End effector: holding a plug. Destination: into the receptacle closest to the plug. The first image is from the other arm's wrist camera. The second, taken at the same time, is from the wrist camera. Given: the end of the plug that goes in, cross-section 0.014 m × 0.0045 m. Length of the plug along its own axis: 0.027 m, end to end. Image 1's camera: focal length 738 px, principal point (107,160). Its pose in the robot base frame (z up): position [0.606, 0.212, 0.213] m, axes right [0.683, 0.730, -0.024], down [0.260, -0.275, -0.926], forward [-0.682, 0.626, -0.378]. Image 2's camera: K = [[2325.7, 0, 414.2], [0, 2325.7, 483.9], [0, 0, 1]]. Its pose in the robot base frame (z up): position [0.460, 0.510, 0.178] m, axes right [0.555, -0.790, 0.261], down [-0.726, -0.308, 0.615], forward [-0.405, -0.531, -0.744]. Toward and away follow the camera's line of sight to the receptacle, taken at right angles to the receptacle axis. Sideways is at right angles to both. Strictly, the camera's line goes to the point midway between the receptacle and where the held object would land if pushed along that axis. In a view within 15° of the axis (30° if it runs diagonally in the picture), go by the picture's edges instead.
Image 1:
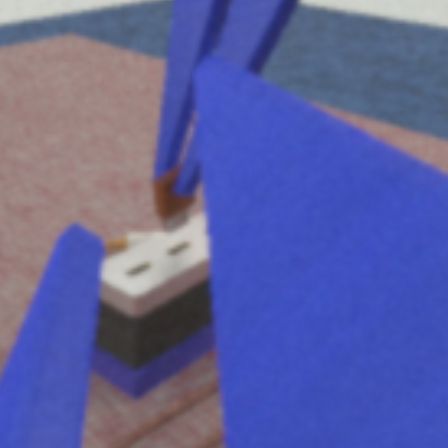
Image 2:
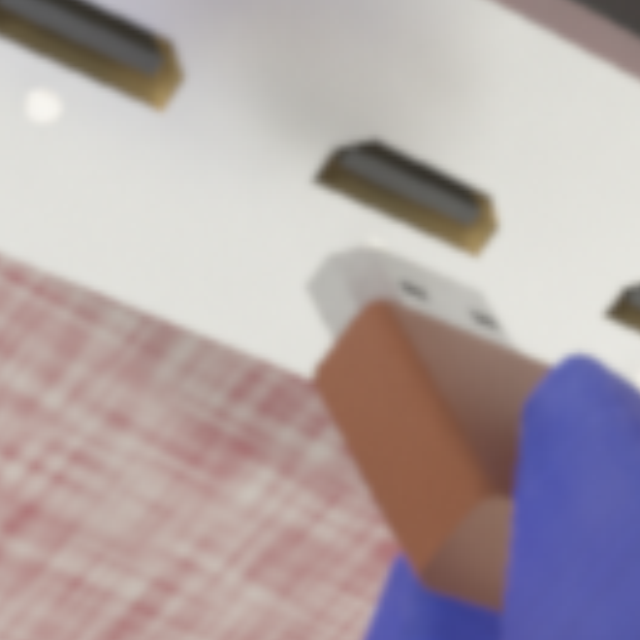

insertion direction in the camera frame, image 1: [0.02, 0.93, 0.38]
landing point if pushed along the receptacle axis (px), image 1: (177,245)
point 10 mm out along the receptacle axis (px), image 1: (179,228)

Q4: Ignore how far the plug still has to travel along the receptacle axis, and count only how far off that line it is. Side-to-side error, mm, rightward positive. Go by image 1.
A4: -0.7 mm

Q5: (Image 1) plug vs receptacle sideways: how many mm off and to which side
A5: 0.7 mm, left

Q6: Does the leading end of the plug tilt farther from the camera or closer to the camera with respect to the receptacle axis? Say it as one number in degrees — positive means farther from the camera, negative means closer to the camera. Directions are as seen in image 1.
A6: 5

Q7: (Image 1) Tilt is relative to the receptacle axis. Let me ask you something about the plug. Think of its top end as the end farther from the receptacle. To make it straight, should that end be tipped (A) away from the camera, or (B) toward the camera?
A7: A

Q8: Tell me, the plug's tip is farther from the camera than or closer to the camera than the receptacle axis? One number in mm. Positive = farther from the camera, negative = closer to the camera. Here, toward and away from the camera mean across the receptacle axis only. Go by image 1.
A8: 3.3
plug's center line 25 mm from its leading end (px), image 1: (173,178)
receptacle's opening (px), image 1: (179,248)
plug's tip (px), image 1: (177,226)
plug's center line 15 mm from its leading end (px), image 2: (492,441)
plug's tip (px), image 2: (405,291)
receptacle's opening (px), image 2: (414,194)
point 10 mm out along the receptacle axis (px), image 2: (455,275)
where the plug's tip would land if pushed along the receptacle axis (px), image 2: (369,214)

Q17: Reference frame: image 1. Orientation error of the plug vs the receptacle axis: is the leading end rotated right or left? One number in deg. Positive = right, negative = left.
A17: 5

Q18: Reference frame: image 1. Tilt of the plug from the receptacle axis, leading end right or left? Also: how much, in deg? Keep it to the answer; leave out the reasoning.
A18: right, 5°
